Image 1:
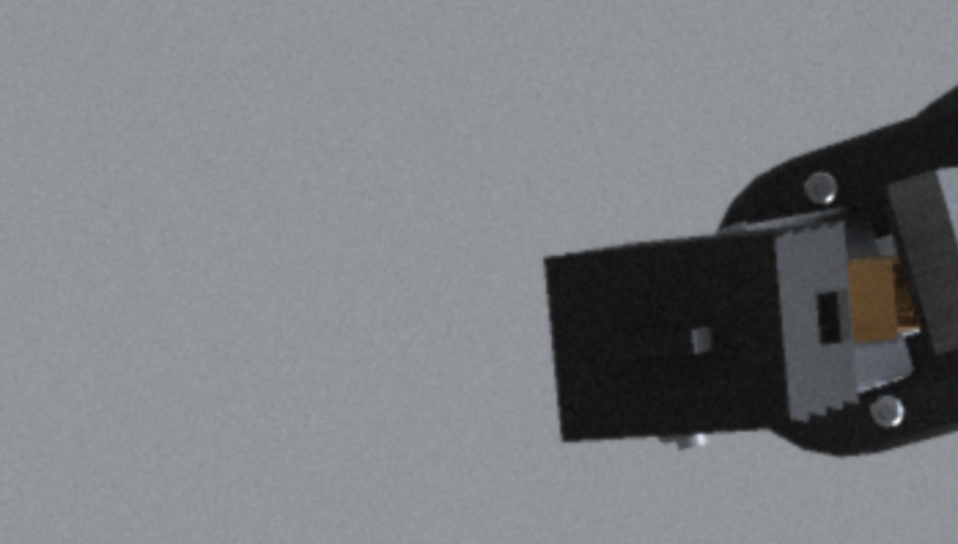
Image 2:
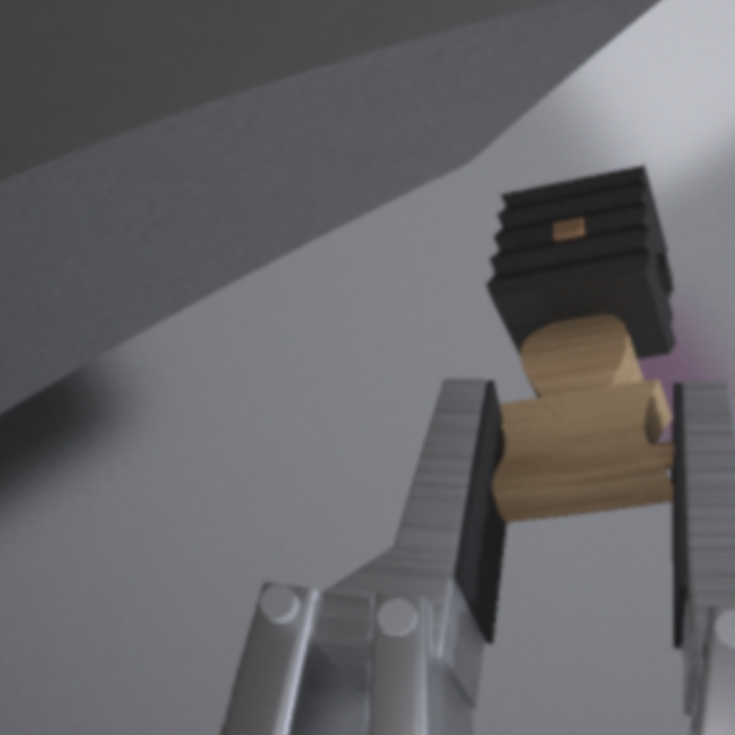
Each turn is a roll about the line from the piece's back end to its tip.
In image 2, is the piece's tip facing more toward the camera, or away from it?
away

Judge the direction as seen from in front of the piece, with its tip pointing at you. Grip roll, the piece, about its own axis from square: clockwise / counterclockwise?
clockwise
